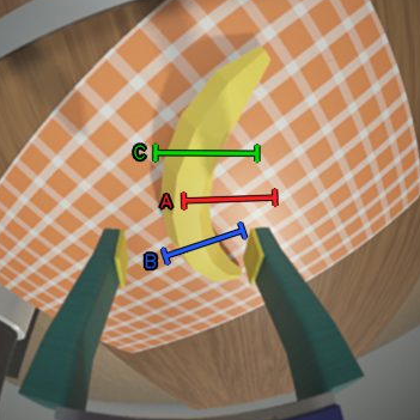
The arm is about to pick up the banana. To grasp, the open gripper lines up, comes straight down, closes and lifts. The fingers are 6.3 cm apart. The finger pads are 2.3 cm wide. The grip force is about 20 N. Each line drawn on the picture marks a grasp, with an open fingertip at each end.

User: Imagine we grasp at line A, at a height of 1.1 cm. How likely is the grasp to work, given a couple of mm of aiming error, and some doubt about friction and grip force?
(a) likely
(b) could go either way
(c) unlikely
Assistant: c
